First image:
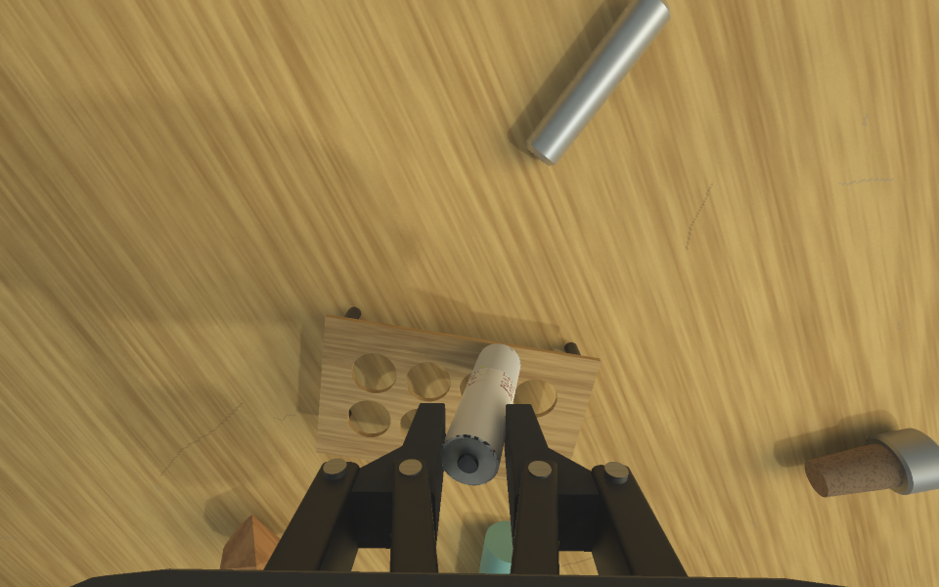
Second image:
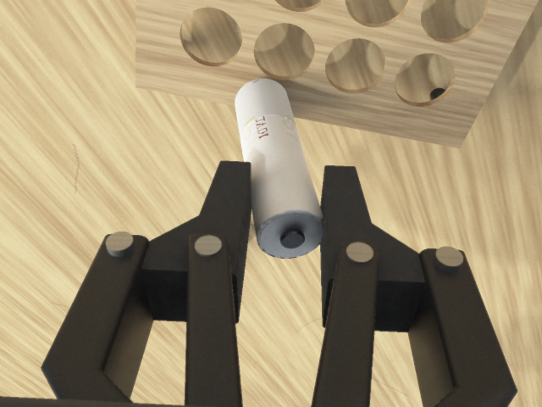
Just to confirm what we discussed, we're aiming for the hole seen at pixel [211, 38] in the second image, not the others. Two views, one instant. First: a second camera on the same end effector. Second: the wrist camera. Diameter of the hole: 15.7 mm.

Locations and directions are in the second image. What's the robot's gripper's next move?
Swing the held cell's back end 11° to the left, pivoting on its tip. Move the held cell 15.9 mm to the left and 12.8 mm toward the viewer. Then push it straight in.
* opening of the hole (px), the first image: (534, 398)
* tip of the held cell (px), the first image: (499, 362)
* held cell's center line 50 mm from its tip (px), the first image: (468, 461)
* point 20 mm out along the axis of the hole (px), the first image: (542, 434)
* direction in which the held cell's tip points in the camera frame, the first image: [0.20, -0.32, 0.92]
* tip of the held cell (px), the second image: (261, 101)
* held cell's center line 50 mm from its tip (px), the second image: (291, 236)
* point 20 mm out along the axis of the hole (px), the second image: (199, 77)
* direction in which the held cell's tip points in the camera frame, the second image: [-0.15, -0.69, 0.71]
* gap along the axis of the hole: 3.1 mm
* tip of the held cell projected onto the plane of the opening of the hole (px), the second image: (262, 95)
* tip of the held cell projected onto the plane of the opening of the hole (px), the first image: (498, 358)
